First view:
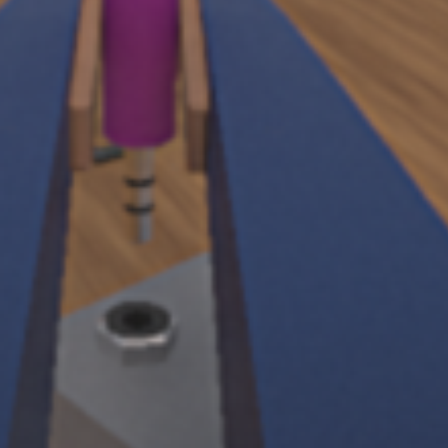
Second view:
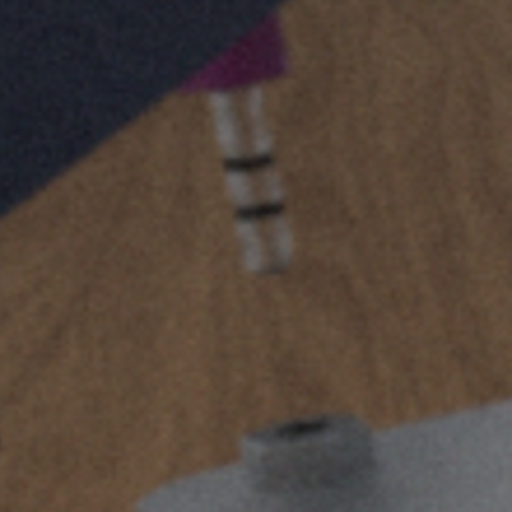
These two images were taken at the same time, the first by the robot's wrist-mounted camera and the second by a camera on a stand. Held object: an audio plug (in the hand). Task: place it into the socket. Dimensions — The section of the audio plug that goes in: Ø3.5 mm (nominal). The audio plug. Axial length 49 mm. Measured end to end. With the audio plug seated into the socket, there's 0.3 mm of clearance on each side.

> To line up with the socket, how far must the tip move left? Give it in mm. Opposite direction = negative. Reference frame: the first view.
0
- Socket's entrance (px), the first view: (137, 320)
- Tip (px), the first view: (138, 237)
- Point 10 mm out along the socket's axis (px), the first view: (138, 251)
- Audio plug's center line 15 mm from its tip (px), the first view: (139, 123)
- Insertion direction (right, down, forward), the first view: [0.00, 0.94, 0.35]
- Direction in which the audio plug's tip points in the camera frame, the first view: [0.00, 0.93, 0.36]
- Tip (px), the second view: (271, 272)
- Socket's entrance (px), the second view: (303, 428)
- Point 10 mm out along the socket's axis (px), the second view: (277, 296)
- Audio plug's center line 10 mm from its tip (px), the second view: (244, 136)
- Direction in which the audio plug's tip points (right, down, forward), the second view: [0.13, 0.93, 0.35]
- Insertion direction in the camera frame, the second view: [0.13, 0.93, 0.34]
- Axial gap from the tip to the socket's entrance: 12 mm
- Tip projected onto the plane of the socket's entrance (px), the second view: (303, 429)
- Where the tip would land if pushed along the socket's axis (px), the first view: (137, 320)
